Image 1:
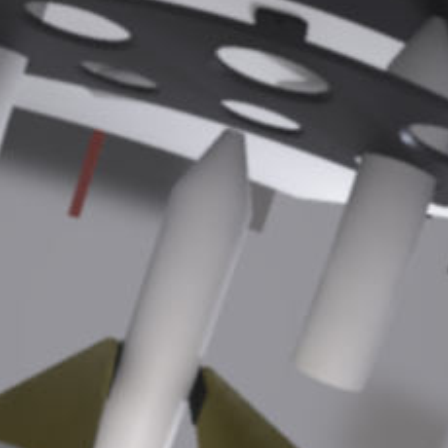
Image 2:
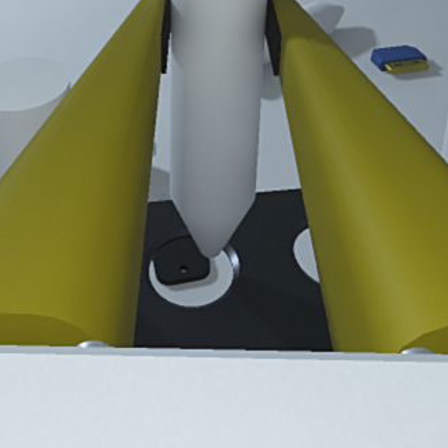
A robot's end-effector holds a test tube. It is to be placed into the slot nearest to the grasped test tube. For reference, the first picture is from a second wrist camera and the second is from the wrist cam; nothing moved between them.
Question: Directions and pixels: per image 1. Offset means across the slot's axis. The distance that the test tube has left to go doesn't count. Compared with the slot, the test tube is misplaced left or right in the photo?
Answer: Left
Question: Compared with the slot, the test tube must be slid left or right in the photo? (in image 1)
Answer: Right
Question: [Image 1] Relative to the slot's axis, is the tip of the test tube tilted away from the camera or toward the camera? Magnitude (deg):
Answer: 0°
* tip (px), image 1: (235, 131)
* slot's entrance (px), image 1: (259, 119)
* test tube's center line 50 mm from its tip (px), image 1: (190, 267)
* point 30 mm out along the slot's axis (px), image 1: (233, 199)
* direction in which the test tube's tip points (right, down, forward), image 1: [0.30, -0.92, -0.23]
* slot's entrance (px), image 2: (191, 265)
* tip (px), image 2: (210, 249)
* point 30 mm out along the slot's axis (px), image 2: (192, 195)
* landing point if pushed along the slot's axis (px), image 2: (210, 265)
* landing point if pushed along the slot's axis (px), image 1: (241, 113)
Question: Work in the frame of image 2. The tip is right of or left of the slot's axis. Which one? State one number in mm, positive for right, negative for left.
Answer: +6.5
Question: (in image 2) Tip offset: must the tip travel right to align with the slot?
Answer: no
